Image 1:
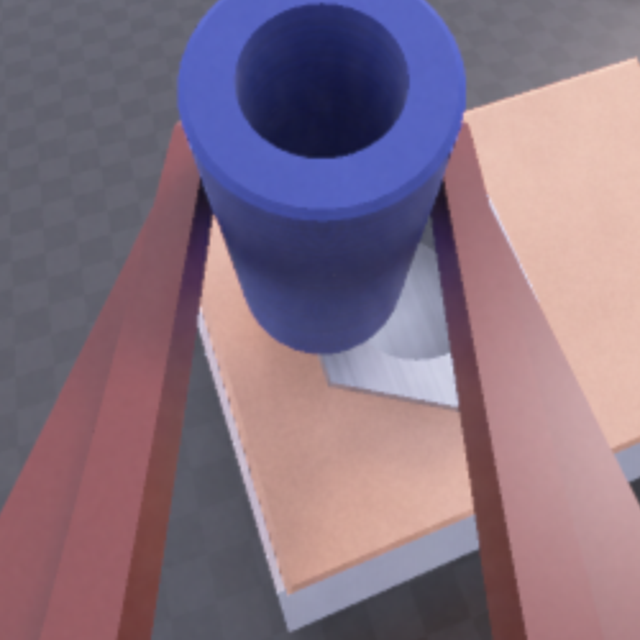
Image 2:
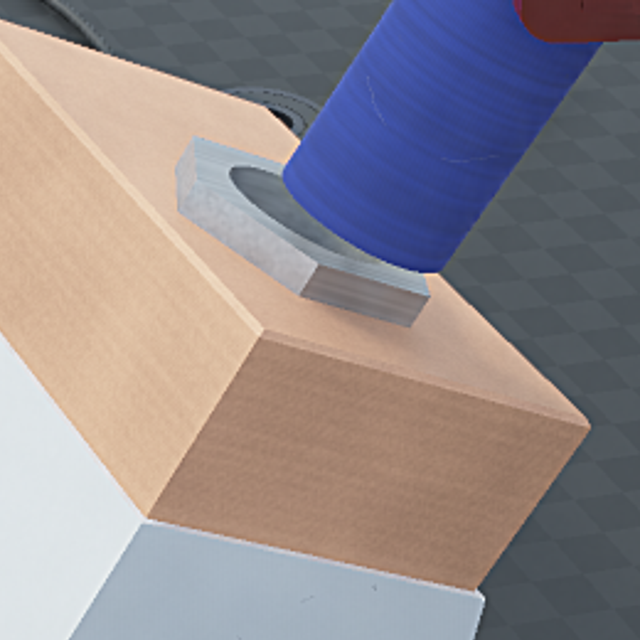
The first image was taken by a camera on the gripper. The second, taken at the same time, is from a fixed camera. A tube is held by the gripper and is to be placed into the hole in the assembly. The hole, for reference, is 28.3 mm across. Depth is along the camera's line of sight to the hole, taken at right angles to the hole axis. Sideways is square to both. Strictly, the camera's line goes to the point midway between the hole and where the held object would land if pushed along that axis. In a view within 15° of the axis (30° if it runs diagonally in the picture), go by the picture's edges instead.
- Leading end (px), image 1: [321, 270]
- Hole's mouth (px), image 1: [412, 279]
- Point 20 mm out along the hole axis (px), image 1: [432, 248]
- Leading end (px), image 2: [363, 217]
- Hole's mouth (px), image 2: [309, 214]
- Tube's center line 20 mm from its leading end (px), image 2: [440, 104]
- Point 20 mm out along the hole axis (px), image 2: [379, 101]
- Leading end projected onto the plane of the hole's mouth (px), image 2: [336, 259]
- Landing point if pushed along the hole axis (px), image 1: [319, 281]
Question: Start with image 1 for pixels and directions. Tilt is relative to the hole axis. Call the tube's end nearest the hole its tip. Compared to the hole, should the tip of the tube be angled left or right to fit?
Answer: Left.
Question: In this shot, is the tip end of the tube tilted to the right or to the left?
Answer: It's tilted to the right.
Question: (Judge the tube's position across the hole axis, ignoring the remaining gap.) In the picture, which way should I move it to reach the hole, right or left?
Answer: right
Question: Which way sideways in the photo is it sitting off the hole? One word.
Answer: left
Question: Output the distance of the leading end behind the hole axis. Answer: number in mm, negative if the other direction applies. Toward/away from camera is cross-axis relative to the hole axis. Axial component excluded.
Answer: -8.0
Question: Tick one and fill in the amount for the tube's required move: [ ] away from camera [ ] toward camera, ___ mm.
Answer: Away from camera, 8.0 mm
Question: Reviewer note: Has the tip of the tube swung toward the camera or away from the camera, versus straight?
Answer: The tip has swung 2° away from the camera.
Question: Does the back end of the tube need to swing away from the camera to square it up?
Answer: Yes
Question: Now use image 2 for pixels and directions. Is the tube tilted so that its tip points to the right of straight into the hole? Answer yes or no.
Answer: no
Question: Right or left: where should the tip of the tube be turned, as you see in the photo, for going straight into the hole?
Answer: right
